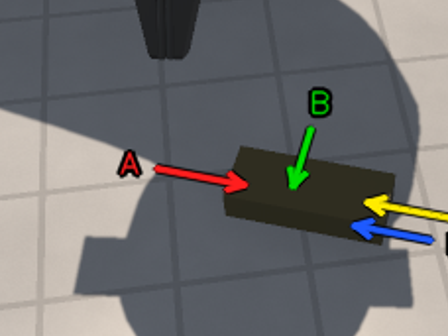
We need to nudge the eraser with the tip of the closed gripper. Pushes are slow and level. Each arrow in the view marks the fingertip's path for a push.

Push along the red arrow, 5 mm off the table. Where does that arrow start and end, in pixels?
From [157, 168] to [244, 185]

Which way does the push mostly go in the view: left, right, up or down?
right

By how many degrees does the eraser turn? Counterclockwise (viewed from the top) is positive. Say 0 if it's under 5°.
0
